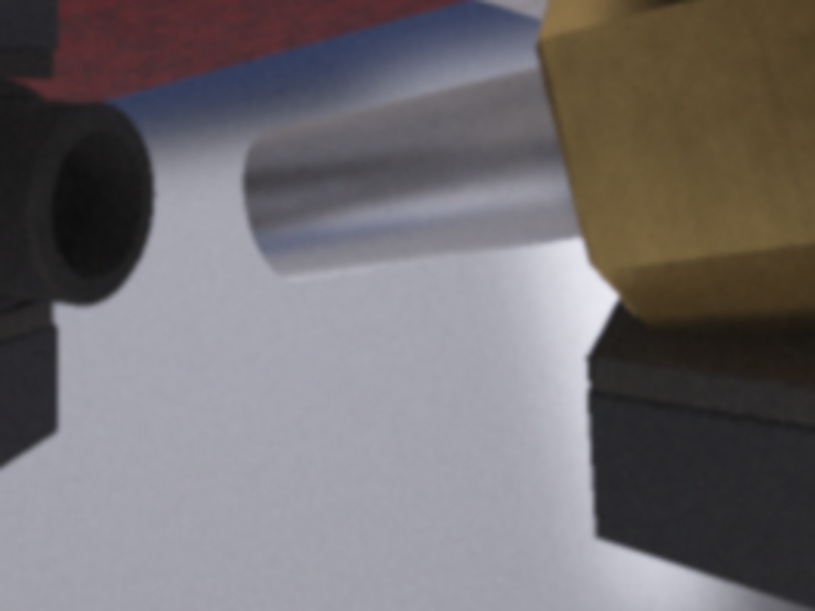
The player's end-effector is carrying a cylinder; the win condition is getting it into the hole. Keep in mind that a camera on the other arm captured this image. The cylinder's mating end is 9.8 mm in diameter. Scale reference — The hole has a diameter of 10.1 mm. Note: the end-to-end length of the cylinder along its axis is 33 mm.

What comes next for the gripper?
Tilt the cylinder's rear end 13° toward the bottom of the picture and 3° further from the camera, pivoting on its tip. Shift the cylinder 1.0 mm toward the bottom of the picture and 3.2 mm nearer to the camera. Then guide it straight in.
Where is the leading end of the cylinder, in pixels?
[284, 204]
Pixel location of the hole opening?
[99, 204]
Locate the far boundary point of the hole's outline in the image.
[142, 207]
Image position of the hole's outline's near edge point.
[52, 200]
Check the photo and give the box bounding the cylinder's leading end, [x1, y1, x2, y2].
[242, 130, 322, 280]
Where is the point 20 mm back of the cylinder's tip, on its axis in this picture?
[596, 144]
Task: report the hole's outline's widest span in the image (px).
148 px
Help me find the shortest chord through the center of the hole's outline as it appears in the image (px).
90 px
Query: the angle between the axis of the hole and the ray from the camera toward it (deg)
52°
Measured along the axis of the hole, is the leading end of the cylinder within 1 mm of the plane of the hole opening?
no
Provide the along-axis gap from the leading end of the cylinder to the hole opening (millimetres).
12.6 mm
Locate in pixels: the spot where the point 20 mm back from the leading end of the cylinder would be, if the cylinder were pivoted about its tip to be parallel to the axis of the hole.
[607, 230]
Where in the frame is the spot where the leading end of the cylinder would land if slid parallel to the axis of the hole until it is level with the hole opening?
[128, 191]
